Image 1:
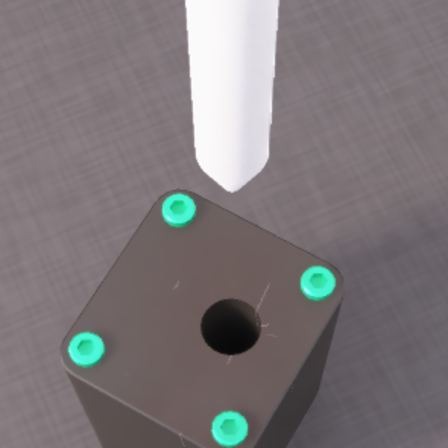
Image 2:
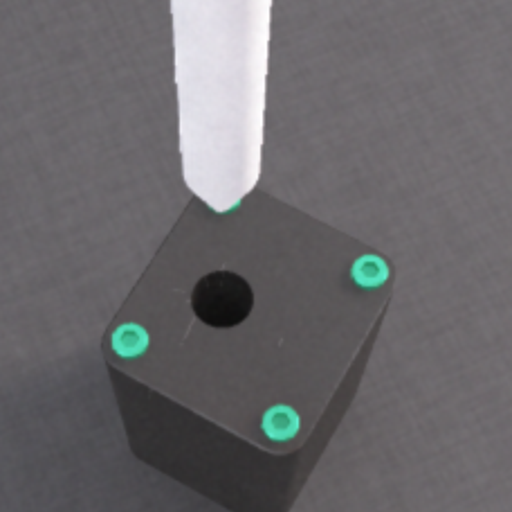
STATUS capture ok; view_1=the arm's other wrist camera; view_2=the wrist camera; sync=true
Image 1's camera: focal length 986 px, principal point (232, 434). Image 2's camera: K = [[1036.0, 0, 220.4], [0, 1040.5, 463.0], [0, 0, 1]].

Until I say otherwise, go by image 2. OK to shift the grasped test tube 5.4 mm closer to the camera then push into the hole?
Not yet. That move goes the wrong way. Move the grasped test tube 5.4 mm farther from the camera. Then slide it straight in.
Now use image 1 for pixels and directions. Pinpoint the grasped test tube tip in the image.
(232, 184)
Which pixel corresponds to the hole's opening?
(231, 326)
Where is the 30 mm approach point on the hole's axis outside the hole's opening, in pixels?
(230, 257)
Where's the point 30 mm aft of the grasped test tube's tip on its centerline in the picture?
(232, 57)
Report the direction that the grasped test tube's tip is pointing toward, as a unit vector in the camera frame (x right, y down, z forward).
[0.00, 0.28, 0.96]
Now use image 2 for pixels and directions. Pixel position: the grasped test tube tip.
(220, 203)
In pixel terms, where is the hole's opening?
(222, 299)
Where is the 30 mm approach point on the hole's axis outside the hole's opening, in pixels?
(222, 218)
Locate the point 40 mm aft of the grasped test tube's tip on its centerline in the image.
(220, 10)
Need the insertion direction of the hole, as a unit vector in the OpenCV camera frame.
[0.00, 0.28, 0.96]
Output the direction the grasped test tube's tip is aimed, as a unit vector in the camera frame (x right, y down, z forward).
[0.00, 0.28, 0.96]
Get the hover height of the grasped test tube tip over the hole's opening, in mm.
43.8 mm
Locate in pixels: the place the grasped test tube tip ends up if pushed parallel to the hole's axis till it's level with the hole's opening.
(220, 326)
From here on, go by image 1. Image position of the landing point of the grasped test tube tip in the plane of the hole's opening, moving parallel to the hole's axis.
(232, 301)
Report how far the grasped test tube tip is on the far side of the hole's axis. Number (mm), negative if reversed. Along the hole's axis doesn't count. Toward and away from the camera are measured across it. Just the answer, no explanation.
5.4
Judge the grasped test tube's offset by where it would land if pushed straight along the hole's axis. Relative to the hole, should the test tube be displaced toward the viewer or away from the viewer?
Toward the viewer
